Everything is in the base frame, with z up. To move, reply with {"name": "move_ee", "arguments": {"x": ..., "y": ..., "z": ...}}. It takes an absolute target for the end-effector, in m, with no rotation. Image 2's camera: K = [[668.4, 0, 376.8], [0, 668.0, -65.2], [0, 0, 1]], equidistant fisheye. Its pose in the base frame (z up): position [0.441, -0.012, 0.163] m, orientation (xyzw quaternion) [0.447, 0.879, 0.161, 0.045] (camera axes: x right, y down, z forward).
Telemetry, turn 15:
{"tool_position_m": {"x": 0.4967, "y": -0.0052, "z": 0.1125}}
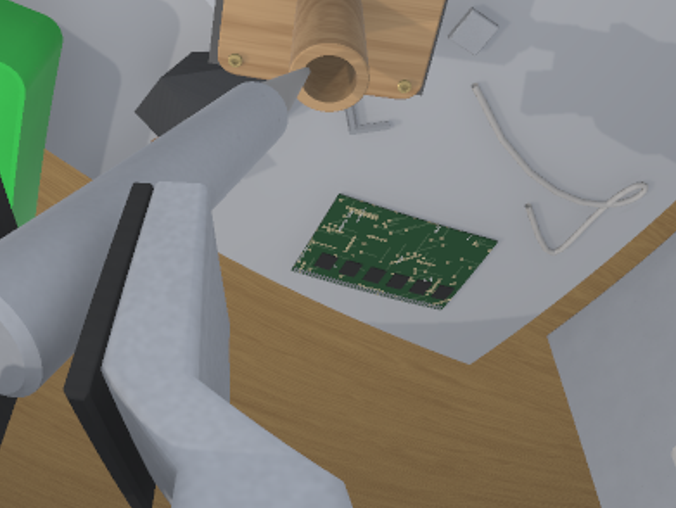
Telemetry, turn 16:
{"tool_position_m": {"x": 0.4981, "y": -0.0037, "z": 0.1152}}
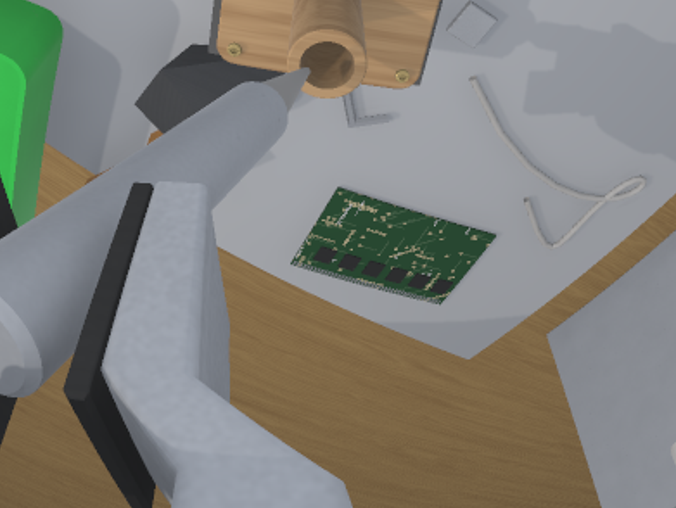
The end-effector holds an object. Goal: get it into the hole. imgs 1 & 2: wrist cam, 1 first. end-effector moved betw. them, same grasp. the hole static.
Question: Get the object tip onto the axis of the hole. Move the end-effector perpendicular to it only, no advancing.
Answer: {"name": "move_ee", "arguments": {"x": 0.4957, "y": 0.0005, "z": 0.1152}}
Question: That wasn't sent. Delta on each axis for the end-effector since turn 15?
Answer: {"x": 0.0014, "y": 0.0015, "z": 0.0027}
